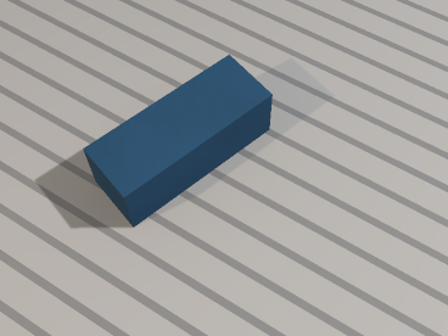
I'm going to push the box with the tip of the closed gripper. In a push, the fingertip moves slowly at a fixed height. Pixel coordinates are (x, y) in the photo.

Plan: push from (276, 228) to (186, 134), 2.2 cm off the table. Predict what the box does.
It slides along with almost no turn.
